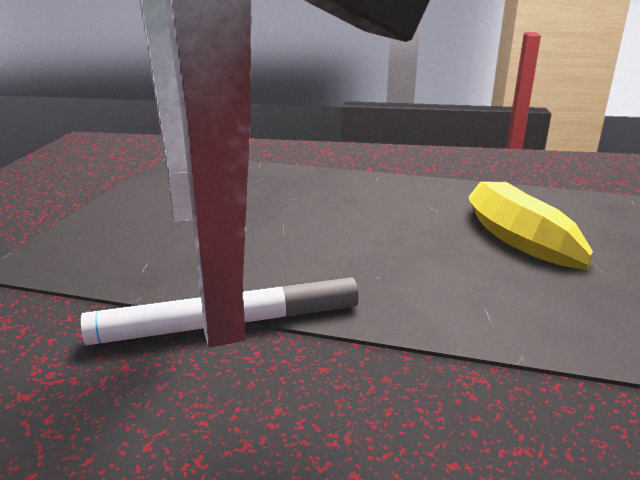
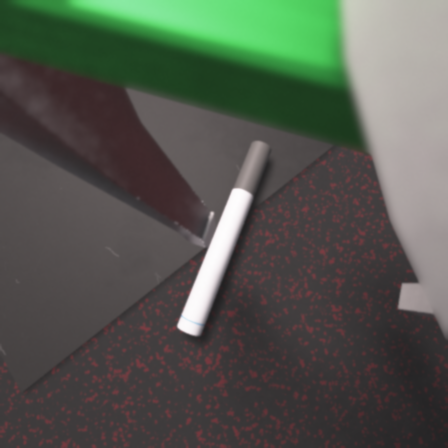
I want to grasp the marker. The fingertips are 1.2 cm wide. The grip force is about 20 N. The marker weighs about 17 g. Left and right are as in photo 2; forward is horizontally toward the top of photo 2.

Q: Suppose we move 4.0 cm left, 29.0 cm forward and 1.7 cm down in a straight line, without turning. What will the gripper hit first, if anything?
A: Nothing
